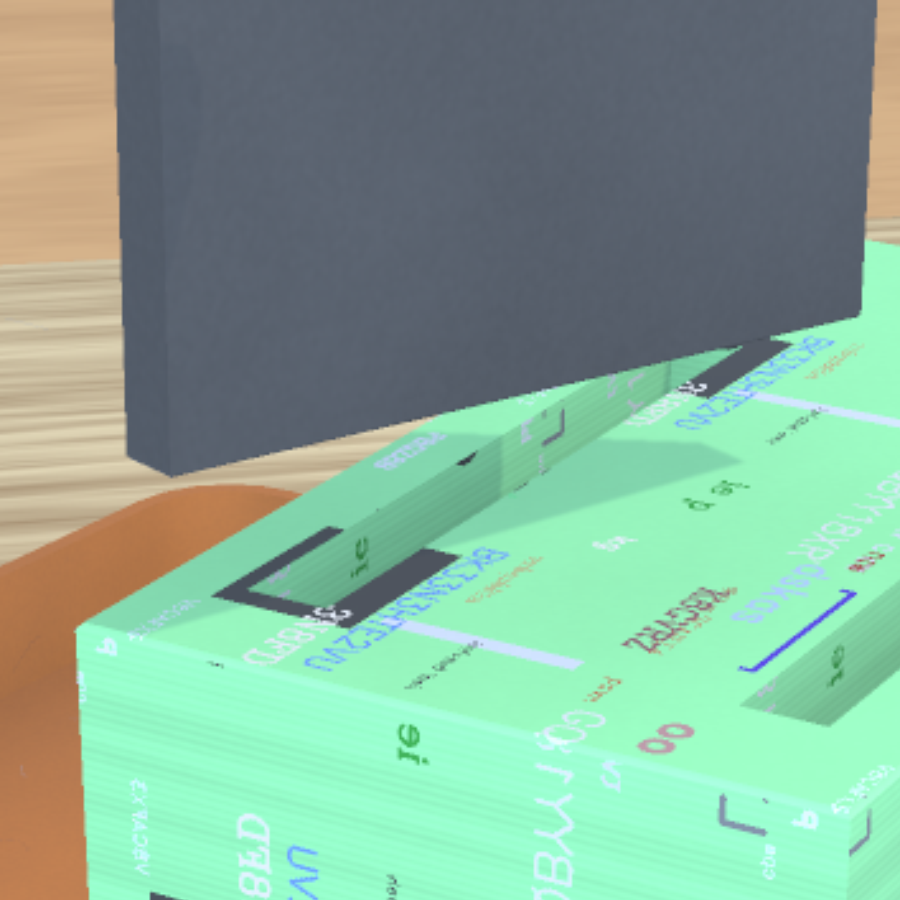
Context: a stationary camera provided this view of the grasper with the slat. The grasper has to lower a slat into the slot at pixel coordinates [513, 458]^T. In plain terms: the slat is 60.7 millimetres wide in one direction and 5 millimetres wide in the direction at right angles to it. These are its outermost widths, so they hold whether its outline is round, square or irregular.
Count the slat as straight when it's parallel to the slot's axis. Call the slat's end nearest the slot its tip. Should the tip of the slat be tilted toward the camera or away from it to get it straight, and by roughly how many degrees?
Away from the camera, 2°

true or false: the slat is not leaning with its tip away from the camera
true

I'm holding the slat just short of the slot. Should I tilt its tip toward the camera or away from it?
Away from the camera.

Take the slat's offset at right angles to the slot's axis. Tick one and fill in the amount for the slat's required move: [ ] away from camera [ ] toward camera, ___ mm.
Away from camera, 18 mm

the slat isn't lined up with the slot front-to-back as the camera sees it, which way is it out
forward, toward the camera
